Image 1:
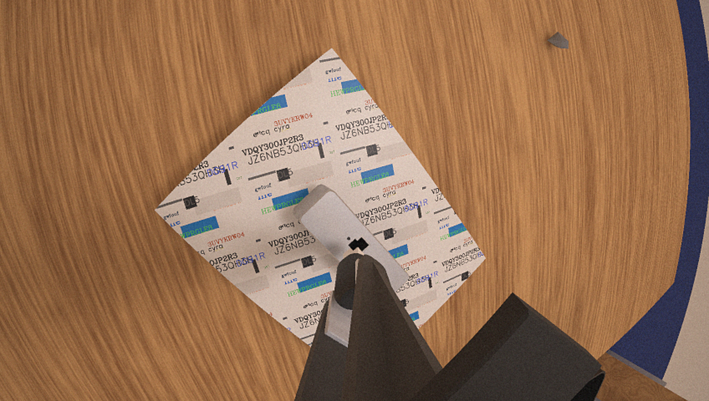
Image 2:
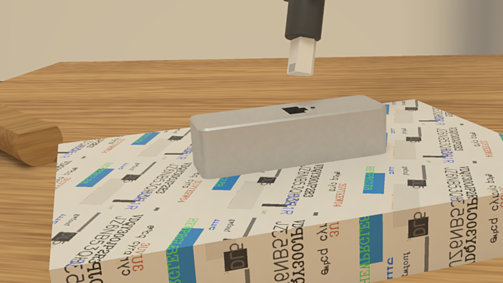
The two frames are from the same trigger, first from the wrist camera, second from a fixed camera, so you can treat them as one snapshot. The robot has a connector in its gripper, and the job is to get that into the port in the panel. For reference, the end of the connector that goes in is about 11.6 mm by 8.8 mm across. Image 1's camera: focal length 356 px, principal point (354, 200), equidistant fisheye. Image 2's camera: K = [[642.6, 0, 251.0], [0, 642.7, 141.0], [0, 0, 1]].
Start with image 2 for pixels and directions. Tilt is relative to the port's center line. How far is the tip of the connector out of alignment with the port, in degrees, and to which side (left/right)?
8.5 degrees, left
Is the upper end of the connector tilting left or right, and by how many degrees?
Right, 8.5 degrees
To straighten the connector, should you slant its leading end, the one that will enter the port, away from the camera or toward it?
away
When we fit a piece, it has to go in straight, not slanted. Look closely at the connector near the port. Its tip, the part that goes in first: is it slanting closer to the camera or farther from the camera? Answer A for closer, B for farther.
A
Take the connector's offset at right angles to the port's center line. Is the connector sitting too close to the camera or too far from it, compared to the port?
Too far
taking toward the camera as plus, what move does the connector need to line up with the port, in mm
+7.0 mm
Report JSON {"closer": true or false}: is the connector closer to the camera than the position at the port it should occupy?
{"closer": false}
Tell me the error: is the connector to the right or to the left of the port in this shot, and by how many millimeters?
To the right, 2.8 millimeters
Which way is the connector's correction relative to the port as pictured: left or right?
Left
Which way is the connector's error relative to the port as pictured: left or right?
Right
